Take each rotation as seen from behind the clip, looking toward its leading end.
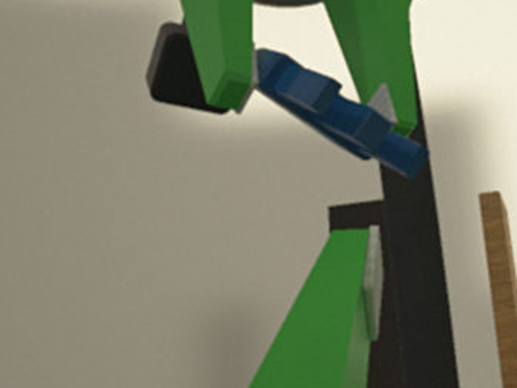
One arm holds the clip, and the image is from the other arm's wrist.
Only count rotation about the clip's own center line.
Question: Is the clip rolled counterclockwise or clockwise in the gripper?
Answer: Counterclockwise
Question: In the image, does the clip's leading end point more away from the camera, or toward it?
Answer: Toward
